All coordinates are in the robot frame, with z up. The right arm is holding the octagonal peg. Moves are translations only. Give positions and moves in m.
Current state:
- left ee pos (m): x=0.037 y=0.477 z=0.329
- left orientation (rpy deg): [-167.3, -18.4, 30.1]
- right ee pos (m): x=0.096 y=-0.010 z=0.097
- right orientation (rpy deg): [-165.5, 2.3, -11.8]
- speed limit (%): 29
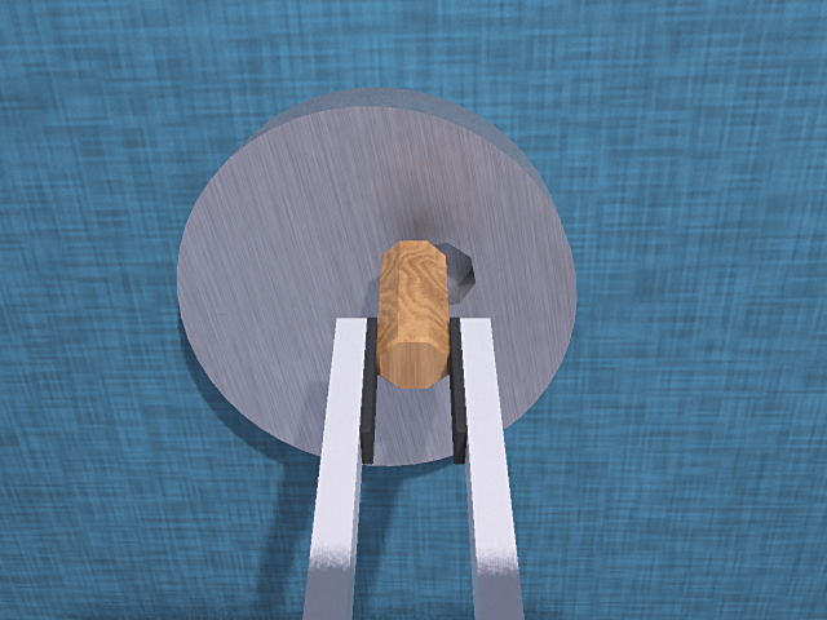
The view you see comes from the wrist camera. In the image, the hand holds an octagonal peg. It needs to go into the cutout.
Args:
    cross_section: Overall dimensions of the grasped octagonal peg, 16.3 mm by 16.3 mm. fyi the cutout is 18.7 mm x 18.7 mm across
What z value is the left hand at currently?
0.329
